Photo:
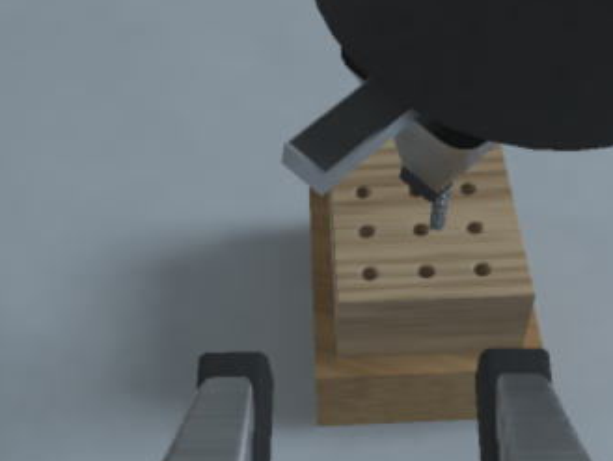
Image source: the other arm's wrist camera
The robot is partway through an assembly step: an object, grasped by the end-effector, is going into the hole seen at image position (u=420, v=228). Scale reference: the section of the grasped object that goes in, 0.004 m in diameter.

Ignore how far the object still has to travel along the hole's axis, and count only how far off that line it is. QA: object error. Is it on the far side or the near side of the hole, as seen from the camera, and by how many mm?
Near side, 16 mm

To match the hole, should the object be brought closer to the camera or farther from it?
Farther

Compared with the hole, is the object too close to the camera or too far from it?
Too close

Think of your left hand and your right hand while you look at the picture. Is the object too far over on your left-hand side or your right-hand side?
It's too far over on the right-hand side.
